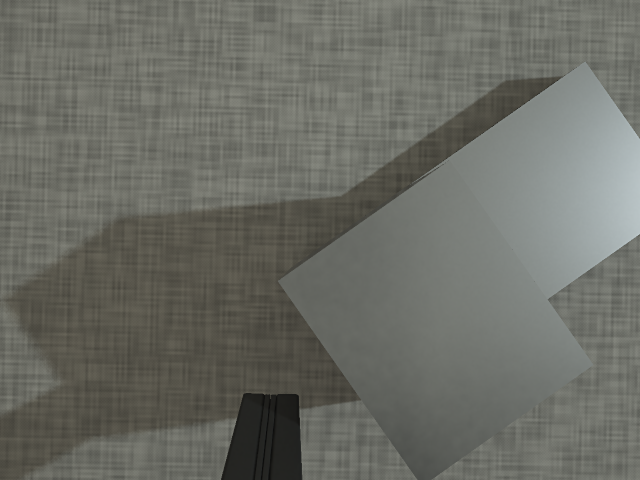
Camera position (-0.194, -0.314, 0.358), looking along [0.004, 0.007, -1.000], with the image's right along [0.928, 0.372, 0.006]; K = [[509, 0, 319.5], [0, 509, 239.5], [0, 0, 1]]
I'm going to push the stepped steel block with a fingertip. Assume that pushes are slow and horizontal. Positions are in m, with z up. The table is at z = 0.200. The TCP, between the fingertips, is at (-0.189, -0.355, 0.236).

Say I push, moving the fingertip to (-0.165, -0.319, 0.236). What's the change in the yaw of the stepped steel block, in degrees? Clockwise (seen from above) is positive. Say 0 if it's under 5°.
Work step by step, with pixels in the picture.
The push goes from (271, 410) to (421, 308).
In the picture, it goes mostly right.
The center of mass is at (445, 274). Projected to the push's height, it's at (459, 277).
The push's line passes through the center of mass.
Pushing right, through the center of mass, slides it with almost no turn.
Answer: 0
